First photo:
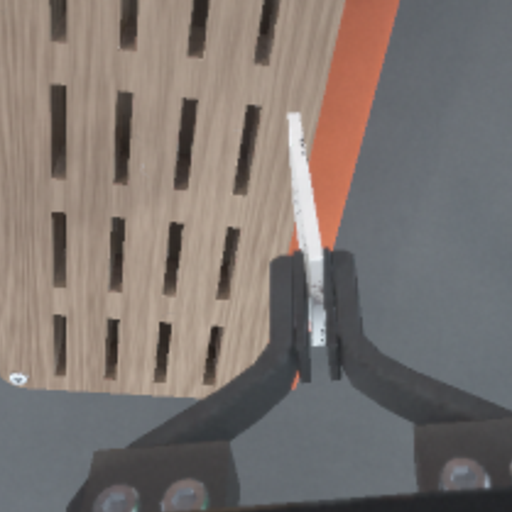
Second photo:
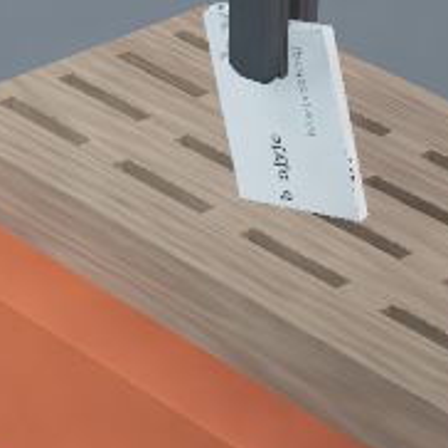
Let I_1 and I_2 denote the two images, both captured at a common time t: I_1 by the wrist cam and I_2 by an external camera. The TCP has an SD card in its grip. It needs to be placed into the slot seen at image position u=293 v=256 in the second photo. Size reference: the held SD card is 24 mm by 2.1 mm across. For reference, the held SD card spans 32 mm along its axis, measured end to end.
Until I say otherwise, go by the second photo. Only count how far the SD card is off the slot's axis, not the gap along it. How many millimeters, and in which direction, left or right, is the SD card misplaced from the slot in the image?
2.0 mm, right
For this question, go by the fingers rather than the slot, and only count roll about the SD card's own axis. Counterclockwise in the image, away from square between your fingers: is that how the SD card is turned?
No
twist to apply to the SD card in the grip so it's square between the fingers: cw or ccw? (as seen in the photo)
ccw
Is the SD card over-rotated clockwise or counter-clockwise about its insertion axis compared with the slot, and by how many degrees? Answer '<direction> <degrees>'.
counter-clockwise 12
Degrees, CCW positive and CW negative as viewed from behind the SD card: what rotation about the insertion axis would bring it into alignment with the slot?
-12°
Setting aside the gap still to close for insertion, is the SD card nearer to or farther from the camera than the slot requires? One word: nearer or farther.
nearer
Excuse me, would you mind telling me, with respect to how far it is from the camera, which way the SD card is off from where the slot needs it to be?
Too near the camera
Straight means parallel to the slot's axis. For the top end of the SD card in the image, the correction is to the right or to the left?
right
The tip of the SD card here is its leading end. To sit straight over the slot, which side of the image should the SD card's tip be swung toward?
Left
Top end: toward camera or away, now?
away
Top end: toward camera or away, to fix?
toward
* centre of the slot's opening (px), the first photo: [246, 152]
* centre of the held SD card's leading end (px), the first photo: [295, 158]
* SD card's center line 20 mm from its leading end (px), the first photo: [308, 243]
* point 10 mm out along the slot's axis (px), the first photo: [246, 183]
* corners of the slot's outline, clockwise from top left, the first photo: [246, 105], [262, 106], [246, 196], [232, 195]
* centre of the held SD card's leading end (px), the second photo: [303, 207]
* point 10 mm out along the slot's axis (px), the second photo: [290, 201]
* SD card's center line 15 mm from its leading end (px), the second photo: [286, 120]
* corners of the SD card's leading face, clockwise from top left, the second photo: [240, 198], [249, 193], [368, 216], [359, 222]
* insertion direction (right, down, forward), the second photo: [0.05, 0.92, 0.40]
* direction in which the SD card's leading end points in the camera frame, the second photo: [0.18, 0.92, 0.36]
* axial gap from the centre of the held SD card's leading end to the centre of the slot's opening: 16.8 mm
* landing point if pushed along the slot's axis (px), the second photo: [309, 302]
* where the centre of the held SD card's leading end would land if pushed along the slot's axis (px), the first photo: [292, 107]
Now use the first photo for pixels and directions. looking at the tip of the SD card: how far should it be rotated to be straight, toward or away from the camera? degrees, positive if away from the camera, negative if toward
+7°
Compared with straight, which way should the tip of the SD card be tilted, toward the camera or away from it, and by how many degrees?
Away from the camera, 7°
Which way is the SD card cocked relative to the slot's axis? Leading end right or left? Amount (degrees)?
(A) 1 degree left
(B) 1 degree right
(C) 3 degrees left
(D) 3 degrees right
C
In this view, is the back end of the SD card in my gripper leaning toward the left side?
No
